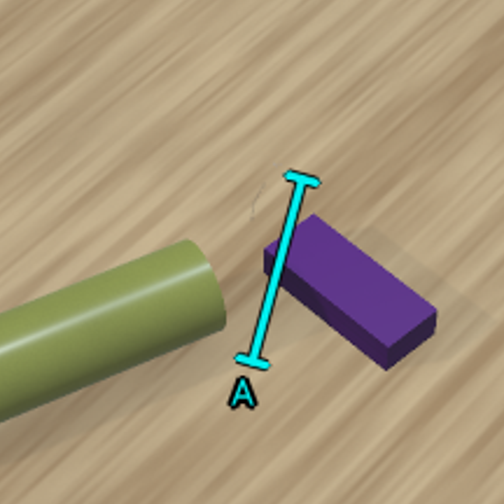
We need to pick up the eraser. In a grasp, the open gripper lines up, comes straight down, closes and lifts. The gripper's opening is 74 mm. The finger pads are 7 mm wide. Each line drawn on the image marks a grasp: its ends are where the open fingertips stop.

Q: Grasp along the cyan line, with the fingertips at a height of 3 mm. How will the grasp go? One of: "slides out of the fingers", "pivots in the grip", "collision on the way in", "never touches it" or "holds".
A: slides out of the fingers
